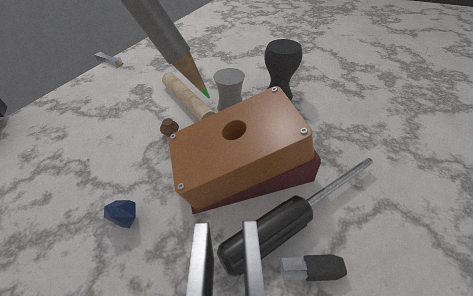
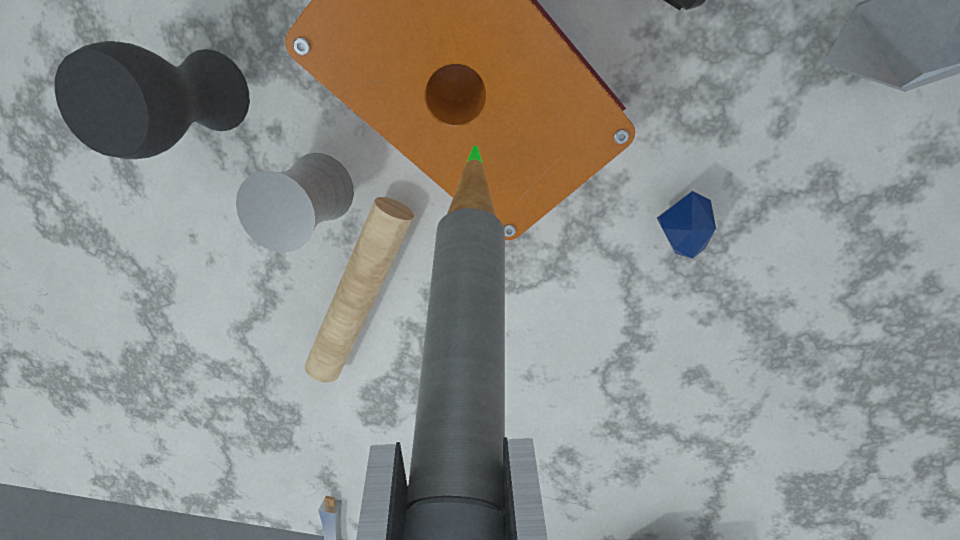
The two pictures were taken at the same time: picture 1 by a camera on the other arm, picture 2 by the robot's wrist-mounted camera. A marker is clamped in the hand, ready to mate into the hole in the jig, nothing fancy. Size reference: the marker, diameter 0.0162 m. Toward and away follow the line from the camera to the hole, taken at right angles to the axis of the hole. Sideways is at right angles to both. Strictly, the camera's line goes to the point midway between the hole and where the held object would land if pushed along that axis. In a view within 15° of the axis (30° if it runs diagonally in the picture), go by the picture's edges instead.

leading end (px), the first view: (209, 97)
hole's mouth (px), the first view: (233, 129)
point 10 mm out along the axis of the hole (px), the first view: (229, 121)
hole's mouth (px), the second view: (455, 95)
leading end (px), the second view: (475, 147)
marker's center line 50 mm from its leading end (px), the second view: (467, 294)
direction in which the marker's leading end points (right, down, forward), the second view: [0.04, -0.78, 0.63]
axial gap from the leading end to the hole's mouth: 39.3 mm
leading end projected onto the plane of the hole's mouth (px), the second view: (471, 102)
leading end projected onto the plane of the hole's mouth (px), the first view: (228, 134)
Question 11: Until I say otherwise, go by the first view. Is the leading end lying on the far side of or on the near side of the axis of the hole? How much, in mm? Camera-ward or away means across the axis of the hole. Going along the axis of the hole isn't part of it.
near side, 1.7 mm
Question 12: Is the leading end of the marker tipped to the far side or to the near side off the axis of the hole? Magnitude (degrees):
near side, 14.5 degrees
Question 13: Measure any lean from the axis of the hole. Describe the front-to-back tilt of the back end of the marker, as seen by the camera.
Leaning away from the camera
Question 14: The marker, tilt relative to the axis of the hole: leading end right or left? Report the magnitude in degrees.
right, 7.5 degrees
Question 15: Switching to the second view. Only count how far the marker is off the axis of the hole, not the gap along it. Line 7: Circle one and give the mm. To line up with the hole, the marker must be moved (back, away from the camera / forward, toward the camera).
Forward, toward the camera, 2.5 mm
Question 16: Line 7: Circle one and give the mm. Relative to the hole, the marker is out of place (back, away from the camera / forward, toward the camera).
Back, away from the camera, 2.5 mm
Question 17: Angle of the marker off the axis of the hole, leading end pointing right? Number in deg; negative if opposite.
4.5
